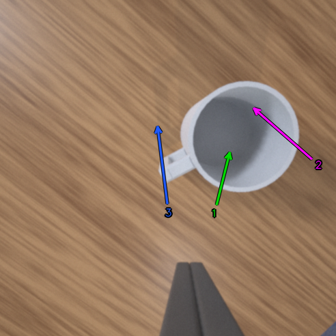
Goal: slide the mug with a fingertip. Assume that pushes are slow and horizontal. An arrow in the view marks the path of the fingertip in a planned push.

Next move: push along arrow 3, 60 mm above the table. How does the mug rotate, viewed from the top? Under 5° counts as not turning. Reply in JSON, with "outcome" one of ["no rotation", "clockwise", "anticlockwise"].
{"outcome": "clockwise"}

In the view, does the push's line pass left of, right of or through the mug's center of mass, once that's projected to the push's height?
Left of it

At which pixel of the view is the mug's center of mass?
(219, 138)

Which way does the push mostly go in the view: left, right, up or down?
up

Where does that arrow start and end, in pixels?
From (167, 203) to (157, 127)
